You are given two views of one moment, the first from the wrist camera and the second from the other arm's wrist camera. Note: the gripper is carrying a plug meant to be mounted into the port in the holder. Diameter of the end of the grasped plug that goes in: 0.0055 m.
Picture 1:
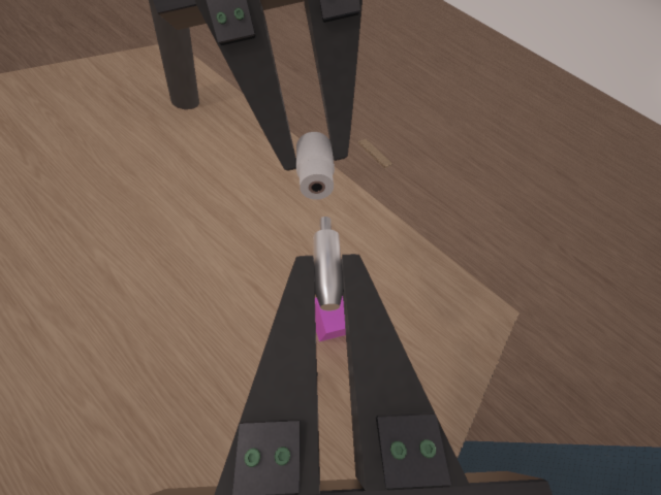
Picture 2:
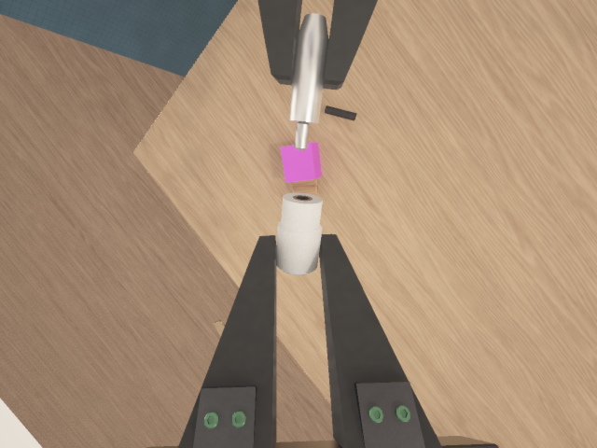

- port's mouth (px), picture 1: (316, 187)
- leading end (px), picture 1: (325, 218)
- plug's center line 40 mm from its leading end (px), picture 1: (329, 293)
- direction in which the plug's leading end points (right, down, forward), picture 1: [-0.04, -0.85, 0.53]
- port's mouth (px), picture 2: (302, 198)
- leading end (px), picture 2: (300, 149)
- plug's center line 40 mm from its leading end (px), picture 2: (313, 37)
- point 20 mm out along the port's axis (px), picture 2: (307, 151)
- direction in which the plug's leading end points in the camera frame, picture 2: [-0.11, 0.93, 0.35]
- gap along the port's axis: 20 mm
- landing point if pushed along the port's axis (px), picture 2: (296, 196)
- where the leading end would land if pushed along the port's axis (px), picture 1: (322, 189)

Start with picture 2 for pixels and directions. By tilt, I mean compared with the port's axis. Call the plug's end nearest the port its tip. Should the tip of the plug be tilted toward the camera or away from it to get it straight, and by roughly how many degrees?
Away from the camera, 2.1°

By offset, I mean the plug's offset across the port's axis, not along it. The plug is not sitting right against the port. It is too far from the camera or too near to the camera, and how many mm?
Too far from the camera, by 2 mm.

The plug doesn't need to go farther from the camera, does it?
No, it doesn't.

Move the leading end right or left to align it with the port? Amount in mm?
right, 3 mm
